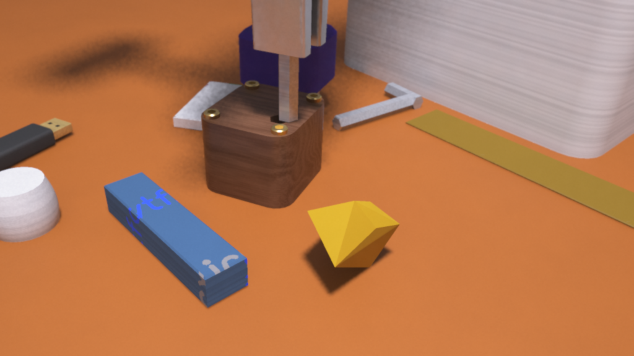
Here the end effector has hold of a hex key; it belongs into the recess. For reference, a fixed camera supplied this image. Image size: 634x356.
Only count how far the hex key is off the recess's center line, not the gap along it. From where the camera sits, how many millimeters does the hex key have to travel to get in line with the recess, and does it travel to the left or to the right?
3 mm, to the left
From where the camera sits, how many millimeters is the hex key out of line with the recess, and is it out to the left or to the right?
3 mm, to the right
